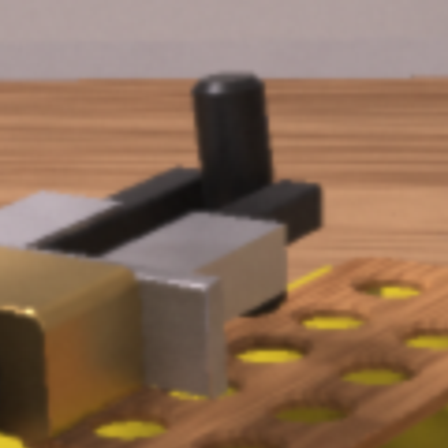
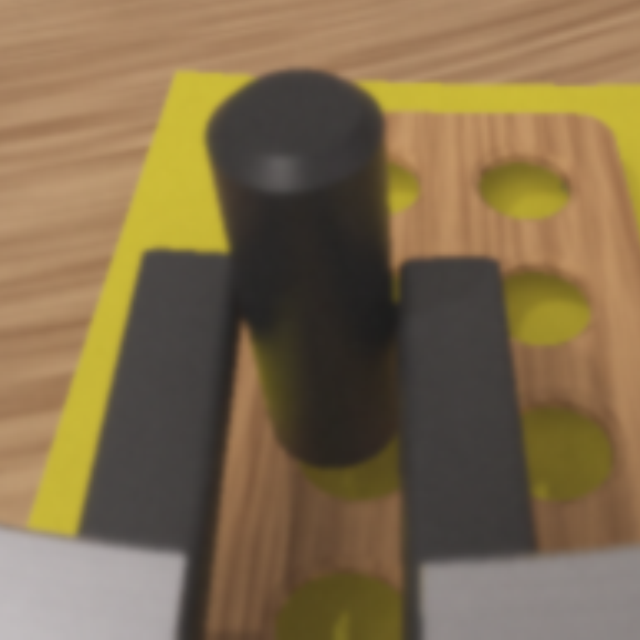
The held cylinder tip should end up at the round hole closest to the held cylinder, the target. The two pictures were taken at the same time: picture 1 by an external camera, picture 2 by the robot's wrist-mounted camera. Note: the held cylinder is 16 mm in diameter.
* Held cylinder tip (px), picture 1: (252, 309)
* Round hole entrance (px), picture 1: (269, 347)
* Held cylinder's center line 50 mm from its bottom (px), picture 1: (227, 90)
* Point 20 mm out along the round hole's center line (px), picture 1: (266, 262)
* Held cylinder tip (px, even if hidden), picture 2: (336, 422)
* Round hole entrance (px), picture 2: (358, 443)
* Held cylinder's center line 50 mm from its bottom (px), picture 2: (295, 135)
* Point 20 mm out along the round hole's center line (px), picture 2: (362, 364)
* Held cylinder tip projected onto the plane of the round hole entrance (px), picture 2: (336, 455)
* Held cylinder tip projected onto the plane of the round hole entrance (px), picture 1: (253, 348)

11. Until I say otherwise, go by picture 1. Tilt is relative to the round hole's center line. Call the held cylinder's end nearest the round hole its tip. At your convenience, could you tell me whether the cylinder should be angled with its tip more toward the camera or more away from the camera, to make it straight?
Away

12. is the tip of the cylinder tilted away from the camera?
no

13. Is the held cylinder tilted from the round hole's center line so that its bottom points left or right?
Right
